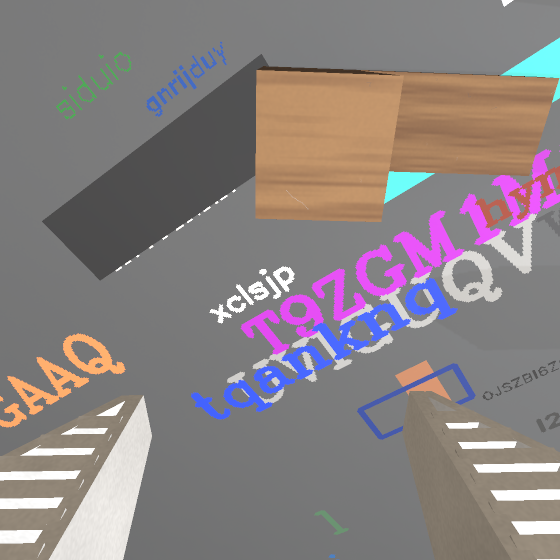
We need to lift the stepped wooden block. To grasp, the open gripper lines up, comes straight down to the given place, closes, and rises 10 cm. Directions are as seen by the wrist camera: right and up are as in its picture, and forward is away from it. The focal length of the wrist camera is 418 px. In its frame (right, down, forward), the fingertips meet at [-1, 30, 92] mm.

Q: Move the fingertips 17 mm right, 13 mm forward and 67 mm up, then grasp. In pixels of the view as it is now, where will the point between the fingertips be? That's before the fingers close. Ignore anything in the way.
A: [343, 131]

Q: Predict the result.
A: It's held firmly, and lifts cleanly.
